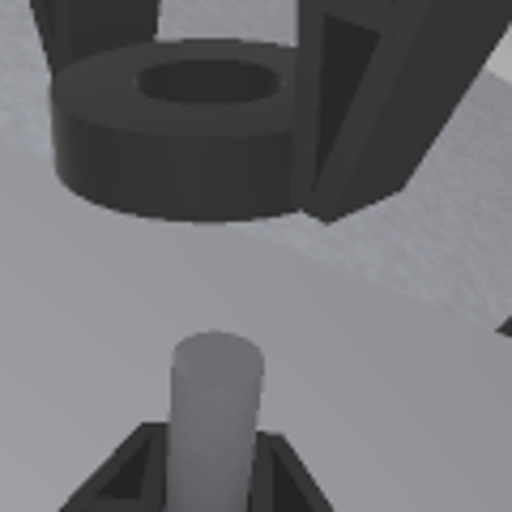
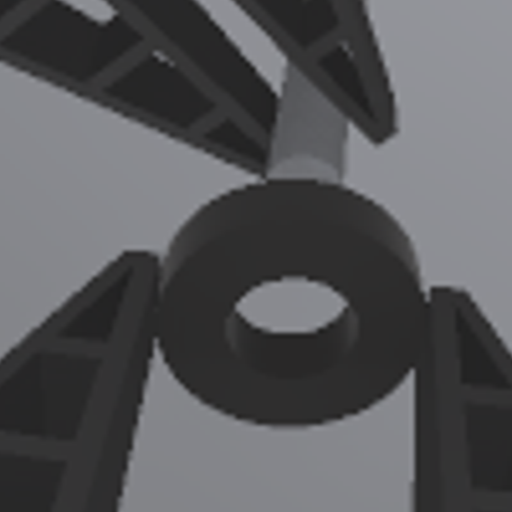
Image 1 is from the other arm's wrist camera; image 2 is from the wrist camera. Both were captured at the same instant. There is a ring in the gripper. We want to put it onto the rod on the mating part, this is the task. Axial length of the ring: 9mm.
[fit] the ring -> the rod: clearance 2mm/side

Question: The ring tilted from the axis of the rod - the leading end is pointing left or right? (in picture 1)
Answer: Right
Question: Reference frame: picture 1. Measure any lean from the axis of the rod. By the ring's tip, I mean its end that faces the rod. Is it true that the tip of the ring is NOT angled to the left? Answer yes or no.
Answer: yes
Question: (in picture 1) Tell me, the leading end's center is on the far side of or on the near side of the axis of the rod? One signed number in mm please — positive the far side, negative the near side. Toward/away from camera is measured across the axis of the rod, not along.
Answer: -3.3
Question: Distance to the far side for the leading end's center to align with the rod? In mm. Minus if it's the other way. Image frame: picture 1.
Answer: +3.3
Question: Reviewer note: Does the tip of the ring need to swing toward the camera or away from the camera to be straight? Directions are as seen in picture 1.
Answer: The tip needs to swing 4° away from the camera.
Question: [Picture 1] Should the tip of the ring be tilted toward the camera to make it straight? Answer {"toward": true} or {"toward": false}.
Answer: {"toward": false}
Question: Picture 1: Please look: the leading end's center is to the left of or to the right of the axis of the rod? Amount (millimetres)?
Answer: Left, 2.9 mm
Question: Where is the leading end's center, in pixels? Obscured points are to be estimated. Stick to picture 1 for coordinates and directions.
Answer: [208, 157]
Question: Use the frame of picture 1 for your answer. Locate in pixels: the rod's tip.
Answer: [218, 359]
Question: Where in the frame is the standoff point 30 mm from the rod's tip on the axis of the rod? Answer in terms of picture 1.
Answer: [237, 139]
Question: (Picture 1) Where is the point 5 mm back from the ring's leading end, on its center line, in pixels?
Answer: [208, 112]
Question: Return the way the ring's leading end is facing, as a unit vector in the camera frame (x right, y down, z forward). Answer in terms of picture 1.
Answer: [0.00, 0.82, 0.58]
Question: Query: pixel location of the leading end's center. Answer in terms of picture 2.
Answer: [290, 286]
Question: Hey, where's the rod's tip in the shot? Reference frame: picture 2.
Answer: [303, 190]
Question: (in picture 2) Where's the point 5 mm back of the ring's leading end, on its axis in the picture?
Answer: [291, 311]
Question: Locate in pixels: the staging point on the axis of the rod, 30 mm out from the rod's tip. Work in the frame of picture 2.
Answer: [288, 317]
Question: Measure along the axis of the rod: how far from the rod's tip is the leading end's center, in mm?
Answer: 29.3 mm
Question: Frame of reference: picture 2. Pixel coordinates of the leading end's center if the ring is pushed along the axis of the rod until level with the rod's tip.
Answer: [305, 164]
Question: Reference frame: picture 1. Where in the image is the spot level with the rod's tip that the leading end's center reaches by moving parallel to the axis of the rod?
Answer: [194, 373]
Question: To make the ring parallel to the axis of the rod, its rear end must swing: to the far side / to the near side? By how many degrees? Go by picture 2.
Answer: 0°
